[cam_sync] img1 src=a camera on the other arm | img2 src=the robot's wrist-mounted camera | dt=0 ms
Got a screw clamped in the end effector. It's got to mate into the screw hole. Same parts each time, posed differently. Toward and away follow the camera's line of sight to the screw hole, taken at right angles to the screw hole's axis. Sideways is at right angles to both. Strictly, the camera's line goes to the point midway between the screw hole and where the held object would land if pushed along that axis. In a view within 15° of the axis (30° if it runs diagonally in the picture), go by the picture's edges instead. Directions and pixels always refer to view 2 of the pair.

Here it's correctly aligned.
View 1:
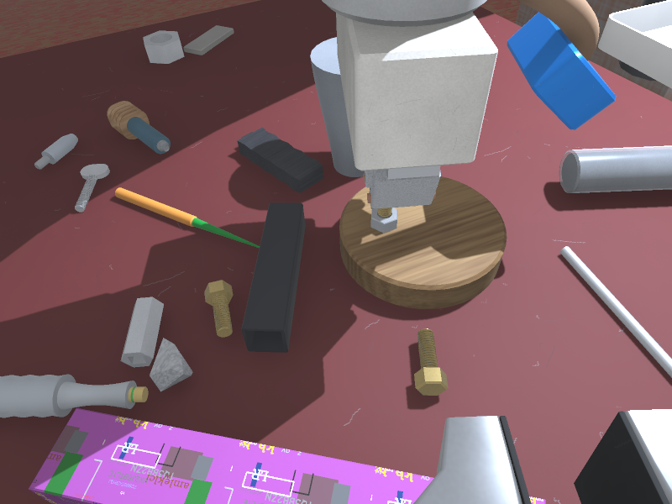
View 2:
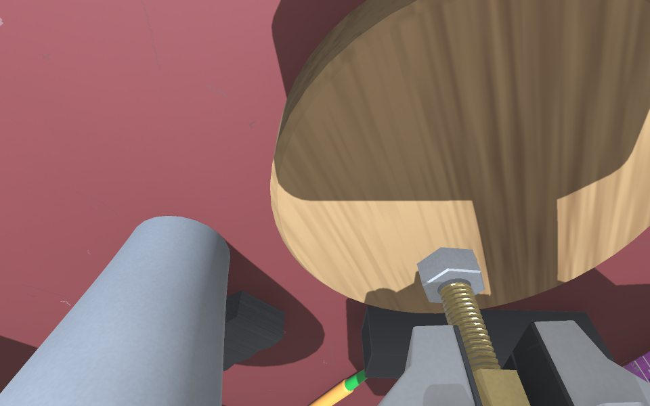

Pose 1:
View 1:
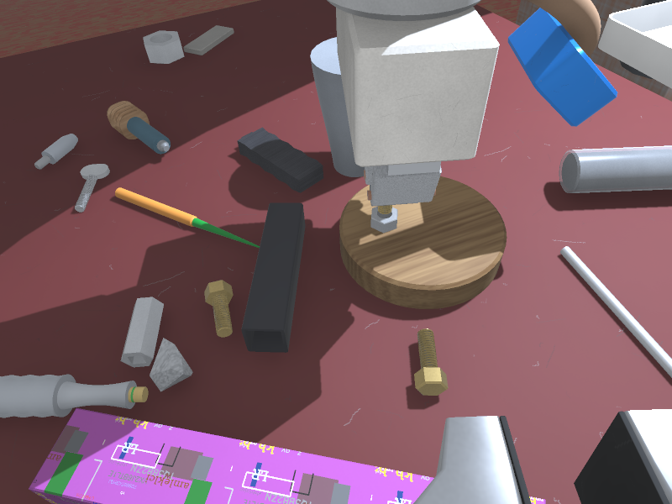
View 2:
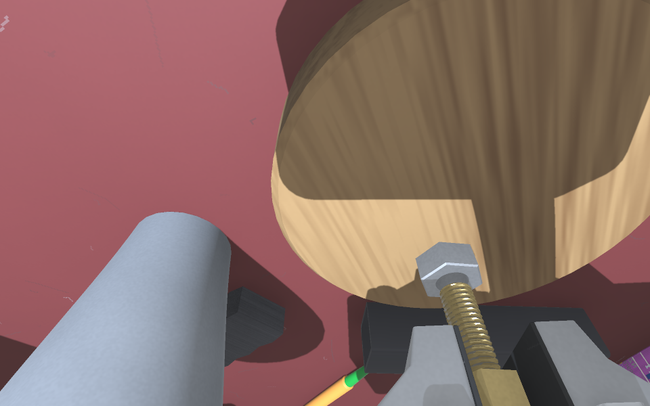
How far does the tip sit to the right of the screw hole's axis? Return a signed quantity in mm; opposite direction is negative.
0.0
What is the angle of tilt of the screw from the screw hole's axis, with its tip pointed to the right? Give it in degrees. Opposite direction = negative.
0
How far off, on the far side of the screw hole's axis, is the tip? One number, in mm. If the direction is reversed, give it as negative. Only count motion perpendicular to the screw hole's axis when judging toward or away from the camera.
0.0
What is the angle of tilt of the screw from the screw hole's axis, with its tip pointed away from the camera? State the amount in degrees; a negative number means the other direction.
0
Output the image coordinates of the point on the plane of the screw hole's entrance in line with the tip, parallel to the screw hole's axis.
(452, 282)

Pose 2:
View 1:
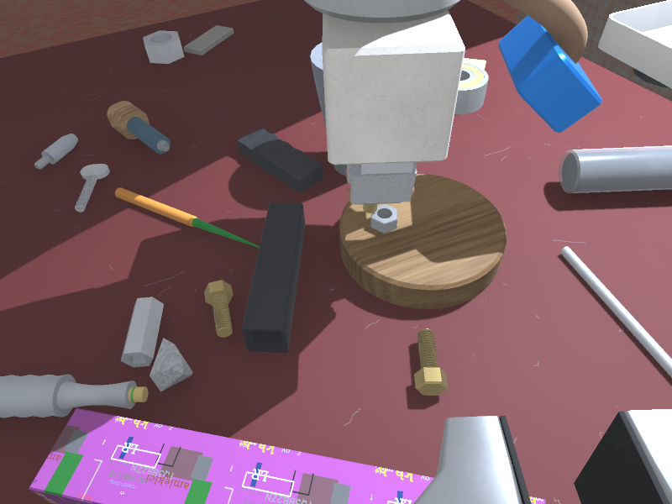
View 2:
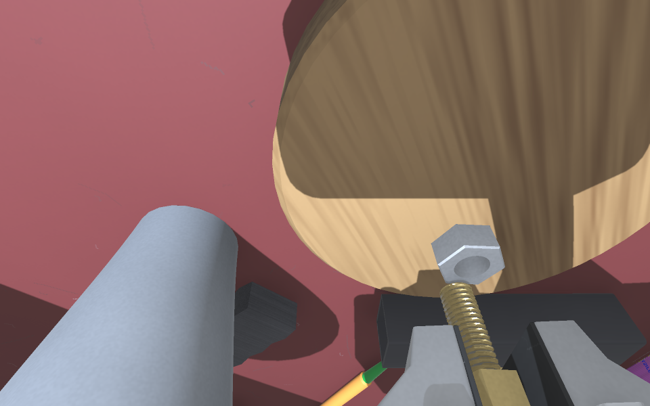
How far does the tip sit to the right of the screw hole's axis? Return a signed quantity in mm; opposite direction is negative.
-5.6
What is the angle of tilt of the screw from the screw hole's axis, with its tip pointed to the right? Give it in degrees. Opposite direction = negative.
0
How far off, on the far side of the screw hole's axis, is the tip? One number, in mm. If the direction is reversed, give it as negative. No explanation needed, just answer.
6.2
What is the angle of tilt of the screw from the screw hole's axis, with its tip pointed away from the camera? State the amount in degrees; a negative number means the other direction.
0
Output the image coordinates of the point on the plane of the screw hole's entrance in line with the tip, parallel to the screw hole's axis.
(453, 287)

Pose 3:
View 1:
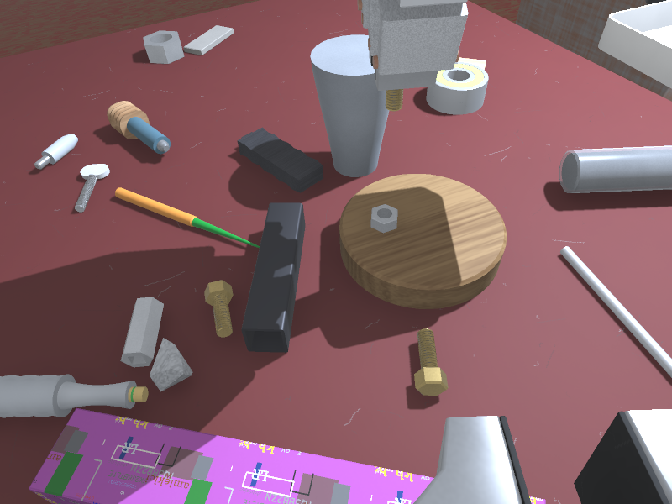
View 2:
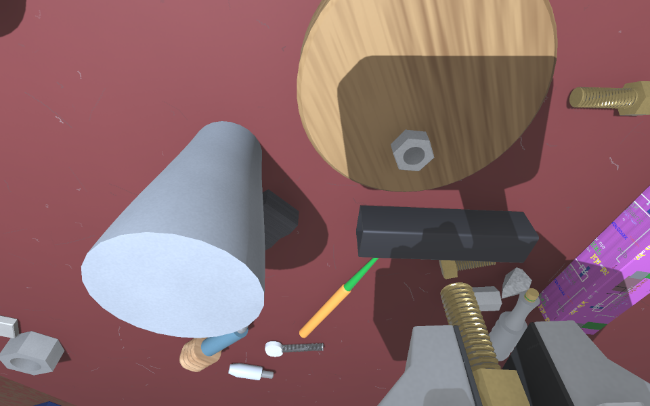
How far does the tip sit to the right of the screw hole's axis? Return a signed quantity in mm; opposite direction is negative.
-1.2
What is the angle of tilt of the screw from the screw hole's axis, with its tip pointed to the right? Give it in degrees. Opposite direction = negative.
1
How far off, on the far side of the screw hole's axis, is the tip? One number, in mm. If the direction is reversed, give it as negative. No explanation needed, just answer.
-2.5
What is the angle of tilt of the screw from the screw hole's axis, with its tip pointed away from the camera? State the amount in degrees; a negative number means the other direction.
0
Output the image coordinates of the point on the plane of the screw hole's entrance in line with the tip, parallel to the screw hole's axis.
(409, 152)

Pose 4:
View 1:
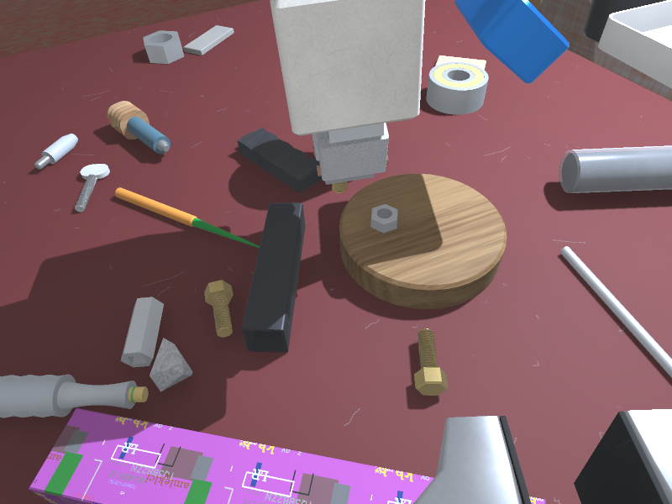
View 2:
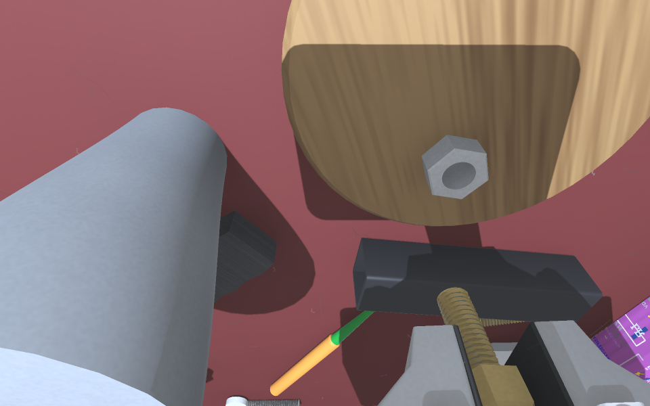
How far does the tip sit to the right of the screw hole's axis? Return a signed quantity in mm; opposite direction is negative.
-12.8
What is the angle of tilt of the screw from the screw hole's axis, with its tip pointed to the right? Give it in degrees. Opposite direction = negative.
-3
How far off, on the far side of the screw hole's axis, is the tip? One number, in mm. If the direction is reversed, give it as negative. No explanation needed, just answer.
20.7
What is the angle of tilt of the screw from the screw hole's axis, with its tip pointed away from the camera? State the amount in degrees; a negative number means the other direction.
4
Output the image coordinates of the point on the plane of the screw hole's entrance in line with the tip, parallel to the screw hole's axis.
(433, 244)
